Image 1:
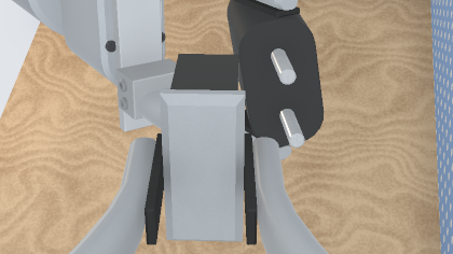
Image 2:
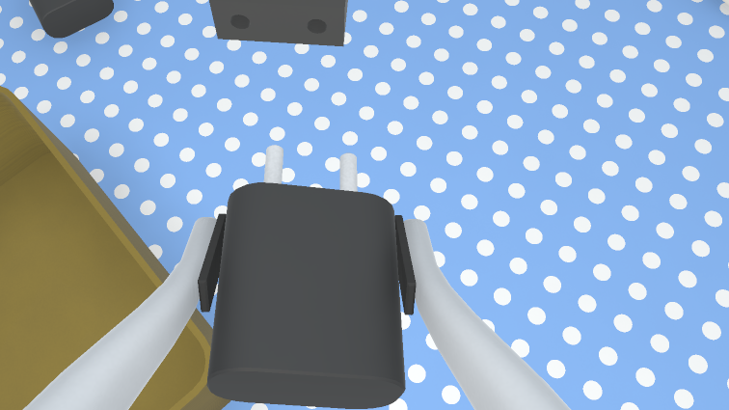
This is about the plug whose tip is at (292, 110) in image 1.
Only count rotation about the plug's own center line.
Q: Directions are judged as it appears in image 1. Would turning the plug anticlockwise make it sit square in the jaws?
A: no

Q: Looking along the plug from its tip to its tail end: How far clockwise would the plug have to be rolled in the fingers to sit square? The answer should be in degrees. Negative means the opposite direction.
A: 9

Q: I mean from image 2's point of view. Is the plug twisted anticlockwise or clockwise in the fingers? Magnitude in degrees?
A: clockwise, 9°

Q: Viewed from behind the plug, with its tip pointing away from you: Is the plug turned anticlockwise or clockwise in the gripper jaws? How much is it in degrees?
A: clockwise, 9°
